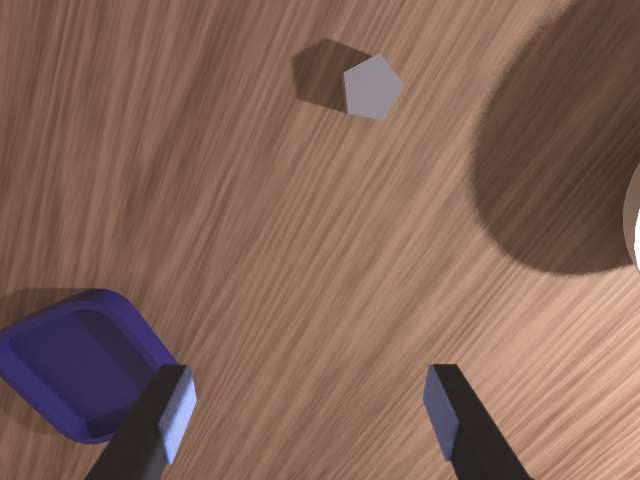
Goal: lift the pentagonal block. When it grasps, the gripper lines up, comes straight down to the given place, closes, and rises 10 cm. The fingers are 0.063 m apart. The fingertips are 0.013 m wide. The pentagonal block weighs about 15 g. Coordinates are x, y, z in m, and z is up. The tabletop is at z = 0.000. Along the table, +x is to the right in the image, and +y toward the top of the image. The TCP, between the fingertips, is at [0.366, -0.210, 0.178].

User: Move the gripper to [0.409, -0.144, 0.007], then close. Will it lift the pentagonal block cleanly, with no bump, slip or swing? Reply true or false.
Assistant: true
